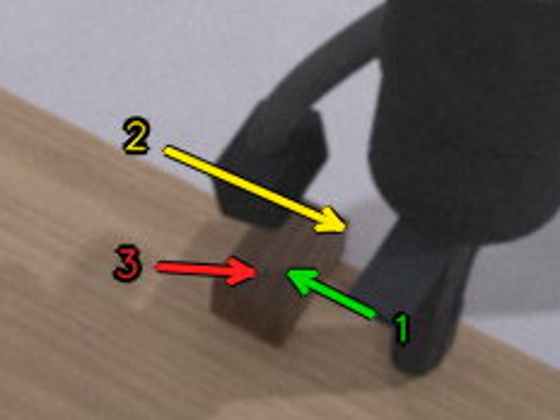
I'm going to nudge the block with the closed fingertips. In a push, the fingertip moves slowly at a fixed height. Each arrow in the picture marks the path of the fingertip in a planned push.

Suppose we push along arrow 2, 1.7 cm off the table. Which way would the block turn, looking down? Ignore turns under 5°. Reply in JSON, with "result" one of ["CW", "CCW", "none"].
{"result": "CW"}
